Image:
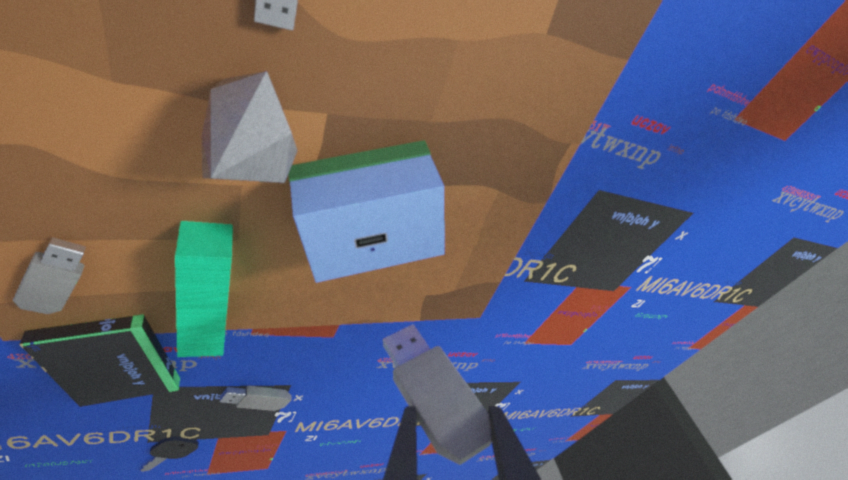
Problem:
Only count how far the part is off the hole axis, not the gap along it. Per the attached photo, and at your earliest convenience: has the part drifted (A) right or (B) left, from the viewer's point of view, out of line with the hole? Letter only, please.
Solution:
A
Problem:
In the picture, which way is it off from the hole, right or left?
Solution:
right
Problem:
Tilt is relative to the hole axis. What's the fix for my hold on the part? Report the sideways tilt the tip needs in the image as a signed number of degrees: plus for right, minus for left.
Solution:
17°
